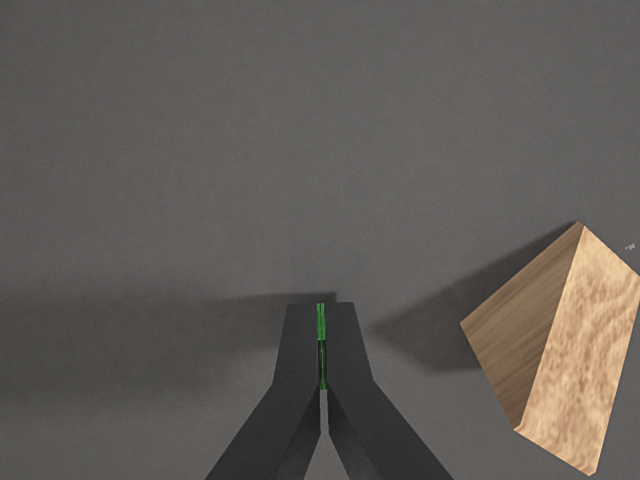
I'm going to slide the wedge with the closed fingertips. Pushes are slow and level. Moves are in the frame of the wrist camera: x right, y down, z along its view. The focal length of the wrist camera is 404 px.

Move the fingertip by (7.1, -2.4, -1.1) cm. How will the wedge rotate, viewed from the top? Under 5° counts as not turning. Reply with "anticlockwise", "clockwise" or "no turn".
clockwise

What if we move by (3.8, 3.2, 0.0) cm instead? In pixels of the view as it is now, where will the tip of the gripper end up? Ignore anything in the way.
(447, 433)
